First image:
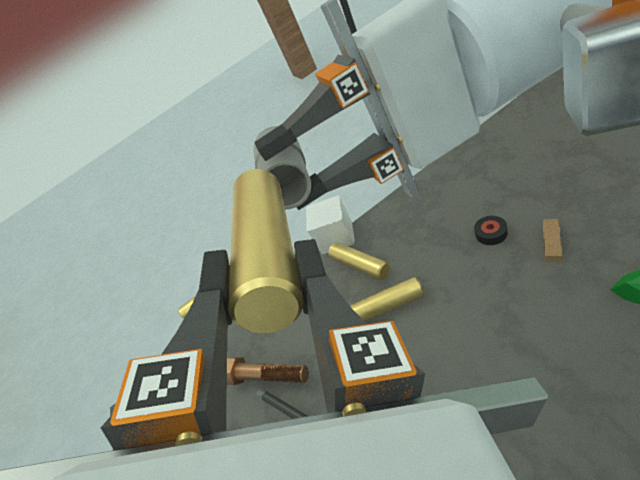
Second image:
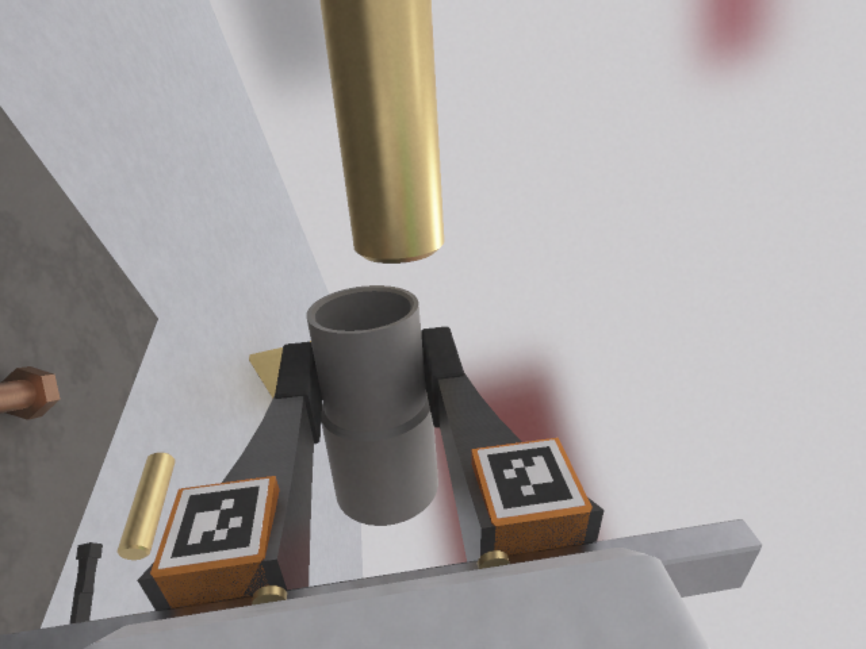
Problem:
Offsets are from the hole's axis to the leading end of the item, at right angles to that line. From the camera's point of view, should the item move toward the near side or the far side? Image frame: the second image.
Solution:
Toward the near side.
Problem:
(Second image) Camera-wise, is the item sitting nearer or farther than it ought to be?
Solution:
farther
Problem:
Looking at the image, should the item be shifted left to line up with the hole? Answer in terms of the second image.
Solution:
Yes
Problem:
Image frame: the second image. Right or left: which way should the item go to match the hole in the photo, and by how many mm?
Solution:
Left, 11.6 mm
